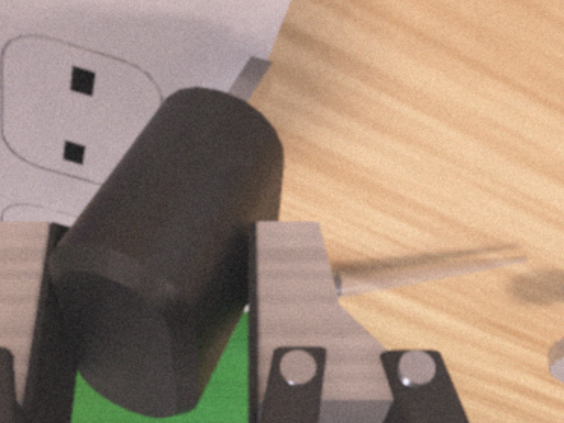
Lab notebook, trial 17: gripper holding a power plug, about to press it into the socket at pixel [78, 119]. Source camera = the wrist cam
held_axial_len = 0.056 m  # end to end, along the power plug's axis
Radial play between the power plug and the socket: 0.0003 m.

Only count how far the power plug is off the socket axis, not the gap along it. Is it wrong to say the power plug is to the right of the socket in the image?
No

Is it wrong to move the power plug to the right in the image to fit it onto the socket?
Yes

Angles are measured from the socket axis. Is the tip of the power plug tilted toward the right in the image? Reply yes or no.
yes

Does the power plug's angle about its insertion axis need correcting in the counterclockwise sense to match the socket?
No.

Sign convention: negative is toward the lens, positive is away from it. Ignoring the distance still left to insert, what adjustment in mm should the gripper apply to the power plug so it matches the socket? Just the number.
18.4
